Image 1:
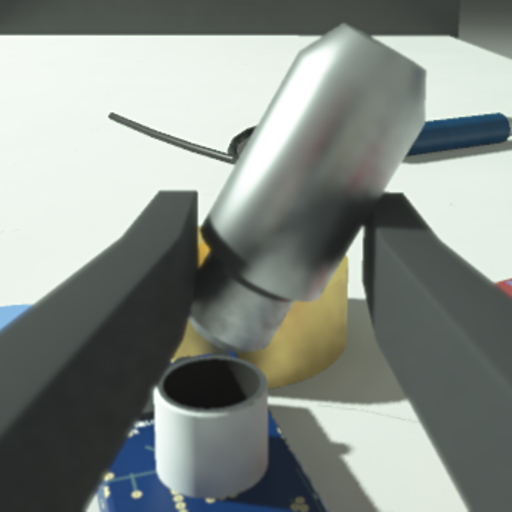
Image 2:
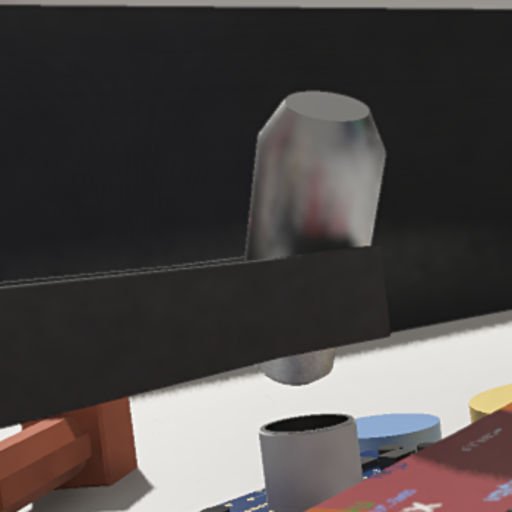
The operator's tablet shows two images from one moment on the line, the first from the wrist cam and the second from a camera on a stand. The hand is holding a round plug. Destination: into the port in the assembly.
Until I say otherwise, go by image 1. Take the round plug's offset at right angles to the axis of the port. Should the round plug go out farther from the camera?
Yes

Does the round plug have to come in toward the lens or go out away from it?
out

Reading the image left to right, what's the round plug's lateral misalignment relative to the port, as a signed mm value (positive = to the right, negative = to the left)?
+1.4 mm

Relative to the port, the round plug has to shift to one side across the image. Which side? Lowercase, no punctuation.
left

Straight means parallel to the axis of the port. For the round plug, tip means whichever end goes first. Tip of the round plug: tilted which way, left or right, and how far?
28.4° to the left
